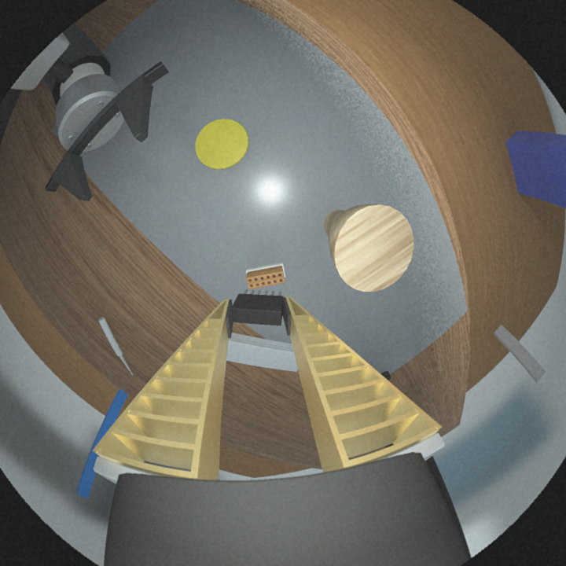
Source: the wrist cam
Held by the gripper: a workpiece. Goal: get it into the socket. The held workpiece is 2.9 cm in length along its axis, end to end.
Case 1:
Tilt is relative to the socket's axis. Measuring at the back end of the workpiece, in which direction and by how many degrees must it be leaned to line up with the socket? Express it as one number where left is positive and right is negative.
-7°
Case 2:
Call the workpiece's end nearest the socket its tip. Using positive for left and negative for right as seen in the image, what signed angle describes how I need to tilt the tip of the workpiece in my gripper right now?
7°
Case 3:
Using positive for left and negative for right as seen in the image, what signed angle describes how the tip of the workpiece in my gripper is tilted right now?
-7°
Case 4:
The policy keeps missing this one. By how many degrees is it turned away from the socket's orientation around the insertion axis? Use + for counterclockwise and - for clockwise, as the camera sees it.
-11°
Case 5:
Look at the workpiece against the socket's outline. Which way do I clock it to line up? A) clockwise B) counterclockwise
B
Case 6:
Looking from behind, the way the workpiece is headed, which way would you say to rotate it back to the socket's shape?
Counterclockwise.
